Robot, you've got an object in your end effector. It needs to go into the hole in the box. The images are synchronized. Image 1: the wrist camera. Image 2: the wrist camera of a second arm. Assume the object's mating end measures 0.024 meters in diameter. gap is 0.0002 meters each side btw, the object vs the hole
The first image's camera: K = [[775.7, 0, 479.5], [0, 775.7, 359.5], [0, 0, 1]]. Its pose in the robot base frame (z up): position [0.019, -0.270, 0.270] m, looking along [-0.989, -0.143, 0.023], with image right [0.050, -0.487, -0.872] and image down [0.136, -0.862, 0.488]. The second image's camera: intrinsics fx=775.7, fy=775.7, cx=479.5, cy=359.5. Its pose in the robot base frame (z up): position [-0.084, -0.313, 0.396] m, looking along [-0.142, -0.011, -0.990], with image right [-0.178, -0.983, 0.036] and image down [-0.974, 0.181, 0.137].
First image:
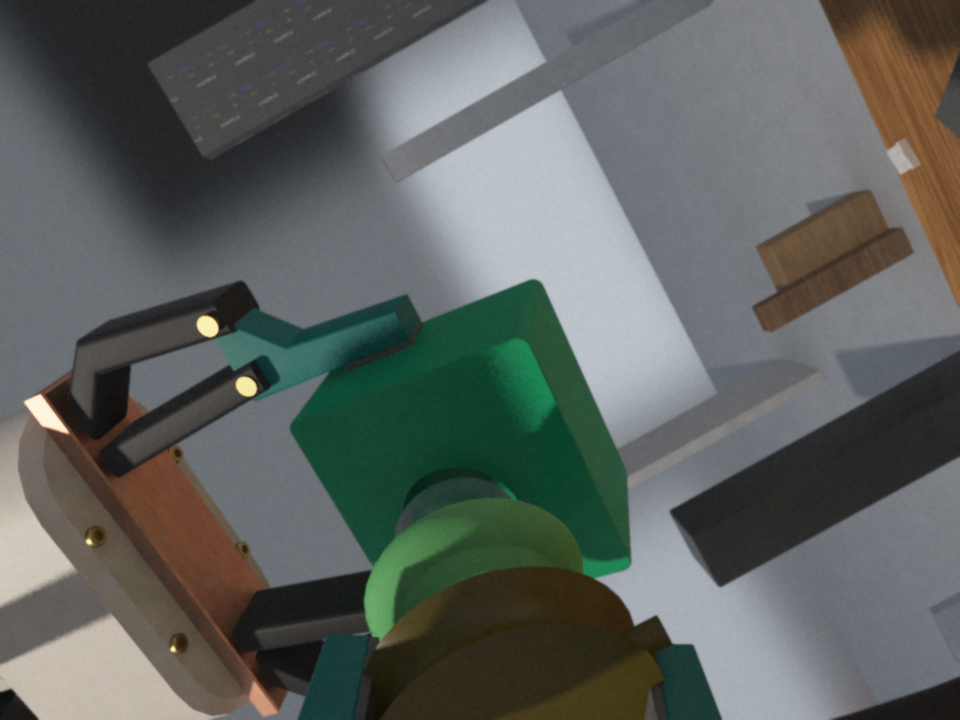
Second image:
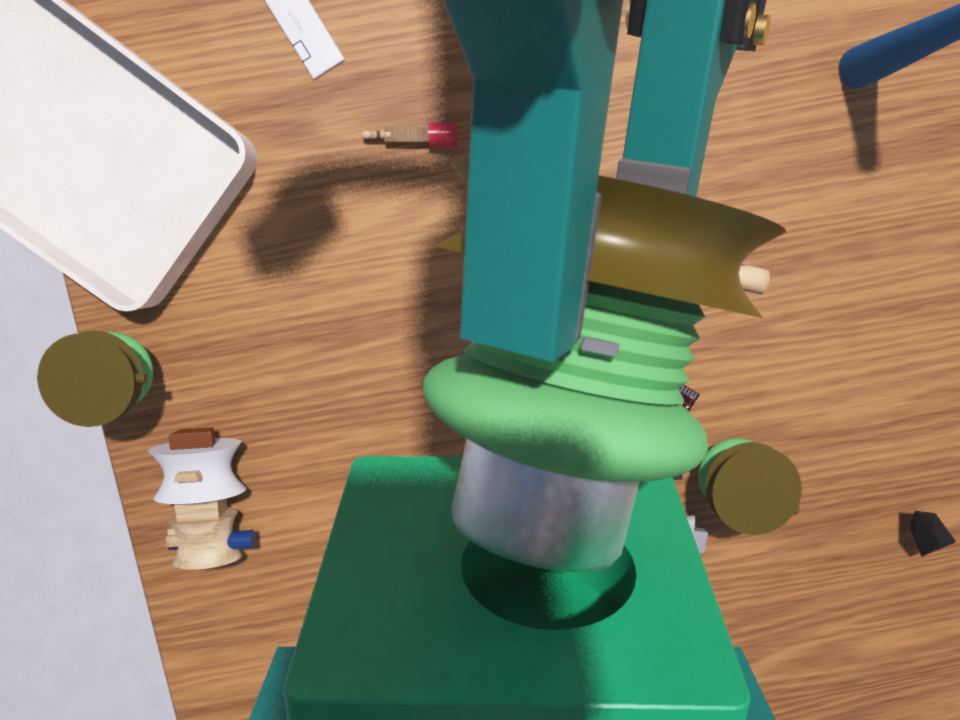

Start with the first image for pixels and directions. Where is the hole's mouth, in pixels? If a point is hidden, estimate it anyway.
[462, 519]

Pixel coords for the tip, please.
[456, 526]

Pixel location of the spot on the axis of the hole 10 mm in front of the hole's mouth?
[454, 551]

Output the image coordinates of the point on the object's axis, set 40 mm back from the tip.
[510, 699]

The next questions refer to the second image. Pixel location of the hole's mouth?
[547, 564]

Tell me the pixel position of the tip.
[534, 535]

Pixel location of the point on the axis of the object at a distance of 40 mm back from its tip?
[601, 248]

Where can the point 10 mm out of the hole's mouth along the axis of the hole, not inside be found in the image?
[550, 506]

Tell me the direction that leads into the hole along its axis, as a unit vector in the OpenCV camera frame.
[0.00, 0.90, 0.43]

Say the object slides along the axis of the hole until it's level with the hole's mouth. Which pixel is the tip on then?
[533, 562]

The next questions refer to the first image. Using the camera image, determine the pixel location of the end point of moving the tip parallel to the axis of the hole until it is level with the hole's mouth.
[460, 511]

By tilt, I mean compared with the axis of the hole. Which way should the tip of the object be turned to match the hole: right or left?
Right

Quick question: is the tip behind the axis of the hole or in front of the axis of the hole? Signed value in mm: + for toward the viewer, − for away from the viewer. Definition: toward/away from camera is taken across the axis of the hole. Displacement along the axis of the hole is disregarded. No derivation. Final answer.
2
